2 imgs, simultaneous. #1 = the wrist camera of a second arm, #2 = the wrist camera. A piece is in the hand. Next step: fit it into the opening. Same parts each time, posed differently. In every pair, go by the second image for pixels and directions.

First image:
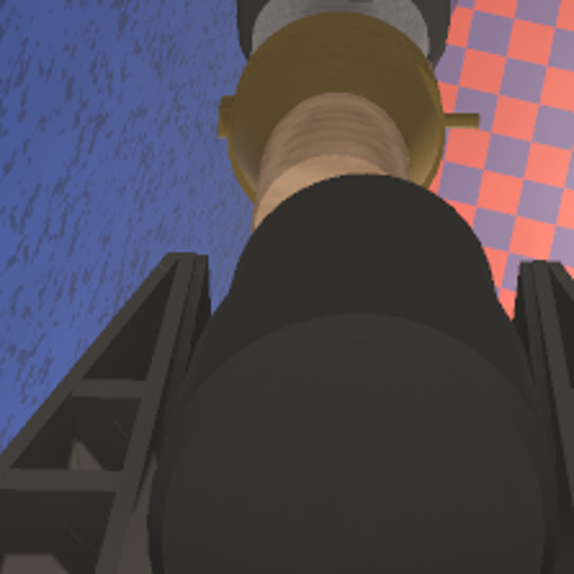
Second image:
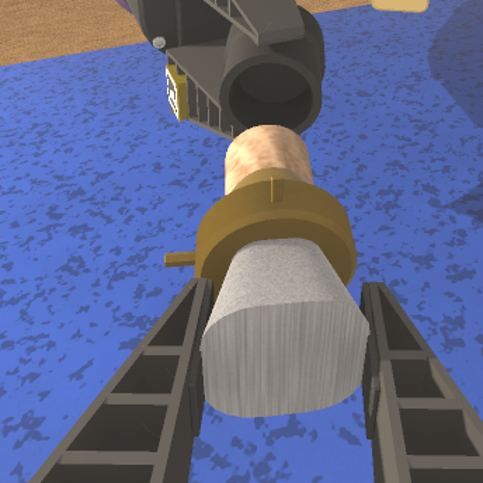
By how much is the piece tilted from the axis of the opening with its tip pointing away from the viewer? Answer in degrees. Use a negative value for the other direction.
-1
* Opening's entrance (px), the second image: (270, 99)

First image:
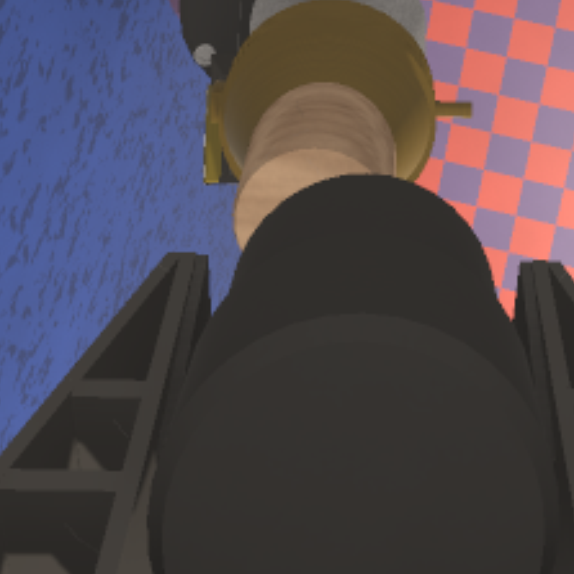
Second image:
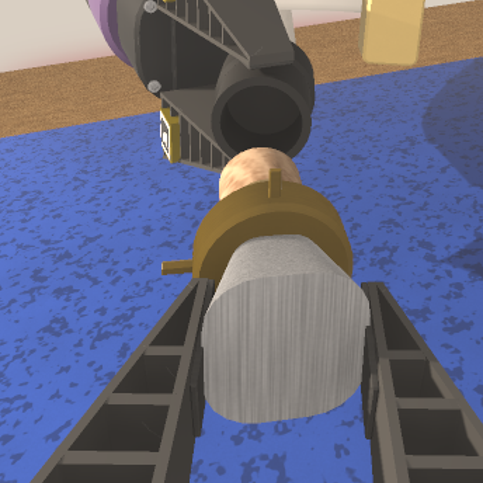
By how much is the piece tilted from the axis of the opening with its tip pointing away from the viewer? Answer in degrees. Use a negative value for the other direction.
2
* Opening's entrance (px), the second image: (261, 123)

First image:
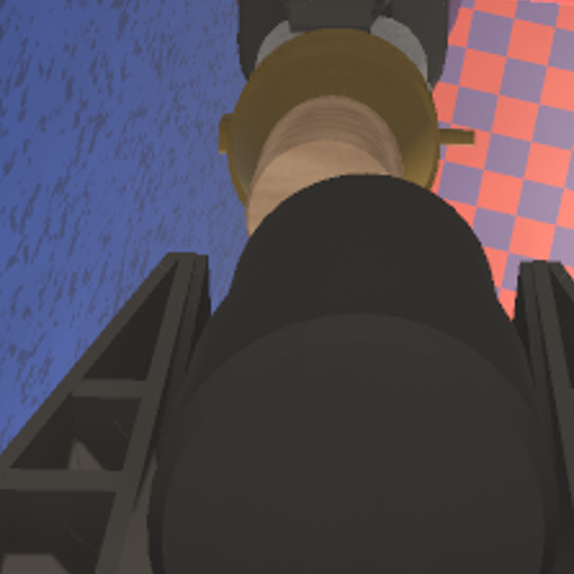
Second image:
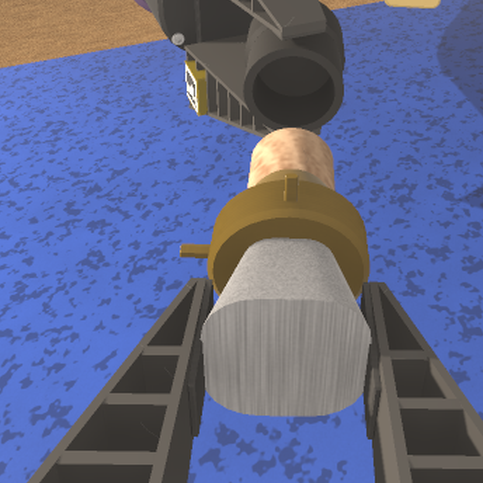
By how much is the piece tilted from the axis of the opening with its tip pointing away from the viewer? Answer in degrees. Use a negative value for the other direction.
0
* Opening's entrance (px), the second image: (293, 92)

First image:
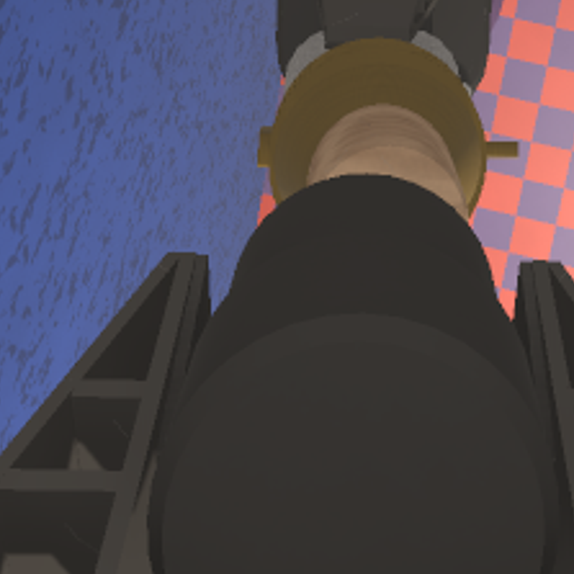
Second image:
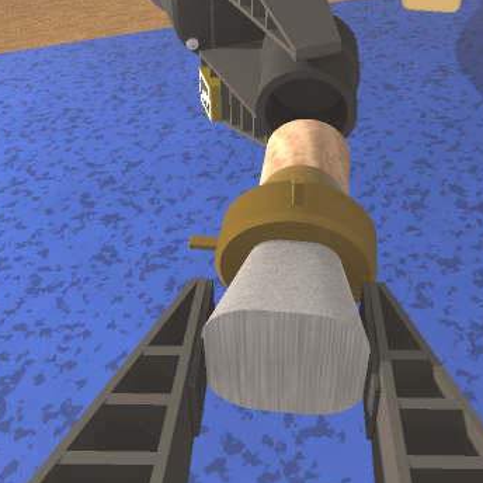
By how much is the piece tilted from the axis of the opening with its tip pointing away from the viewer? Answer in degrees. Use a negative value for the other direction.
-3
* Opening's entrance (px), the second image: (306, 113)
